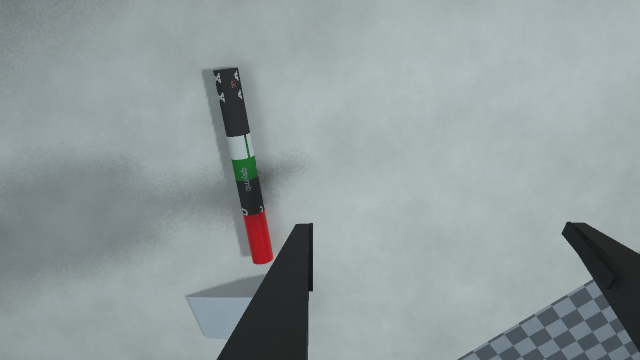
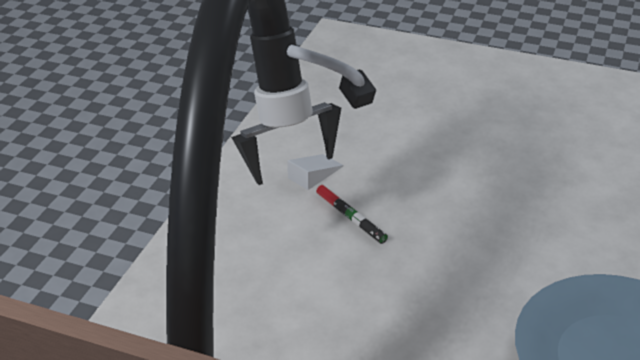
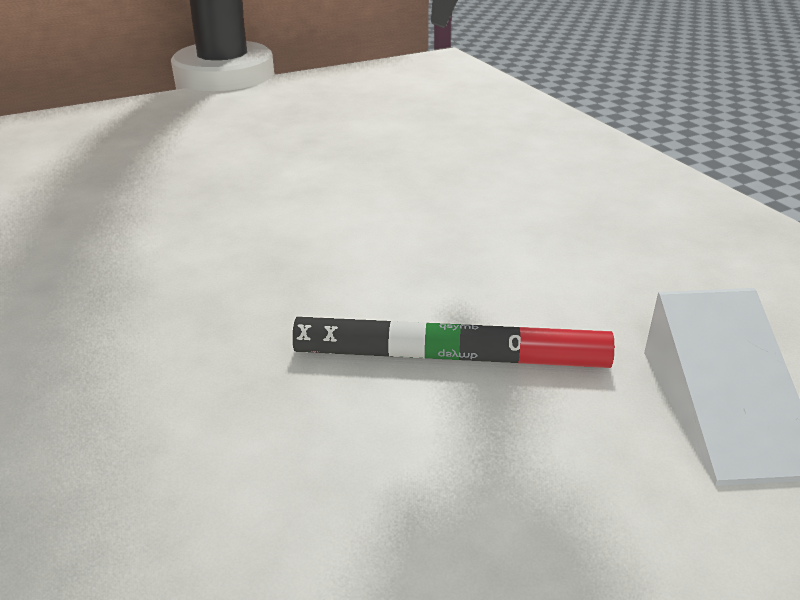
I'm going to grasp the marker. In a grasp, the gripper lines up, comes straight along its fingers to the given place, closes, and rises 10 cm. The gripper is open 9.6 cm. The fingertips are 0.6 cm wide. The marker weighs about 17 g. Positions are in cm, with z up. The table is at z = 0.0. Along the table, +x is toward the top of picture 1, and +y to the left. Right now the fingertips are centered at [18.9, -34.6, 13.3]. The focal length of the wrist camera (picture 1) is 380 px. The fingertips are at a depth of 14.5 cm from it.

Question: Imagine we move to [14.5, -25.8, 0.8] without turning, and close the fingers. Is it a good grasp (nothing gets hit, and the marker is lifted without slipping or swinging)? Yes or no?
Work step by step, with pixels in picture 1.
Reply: Open fingertips: [192, 208] and [325, 208]
Their height above the table: 0.8 cm
Way in: clear.
The fingers overlap it by 0.9 cm from their tips.
Width at the pads: 1.6 cm
Once gripped, the pads press on it about 10° from head-on.
Weight: about 17 g
Center of mass: [245, 172]
The pads can hold that.
Answer: Yes

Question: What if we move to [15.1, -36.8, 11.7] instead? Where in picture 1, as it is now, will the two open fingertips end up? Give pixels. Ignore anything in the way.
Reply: [362, 290] and [572, 288]

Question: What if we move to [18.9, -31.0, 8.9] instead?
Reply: [238, 189] and [433, 188]
